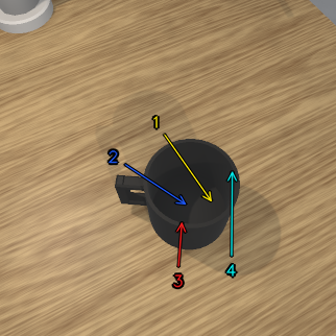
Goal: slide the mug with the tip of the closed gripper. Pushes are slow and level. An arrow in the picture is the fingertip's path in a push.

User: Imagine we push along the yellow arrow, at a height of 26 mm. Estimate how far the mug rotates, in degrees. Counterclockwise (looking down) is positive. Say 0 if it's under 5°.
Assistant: -46

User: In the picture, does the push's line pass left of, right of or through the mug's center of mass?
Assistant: Right of it

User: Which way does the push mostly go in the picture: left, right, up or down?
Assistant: down
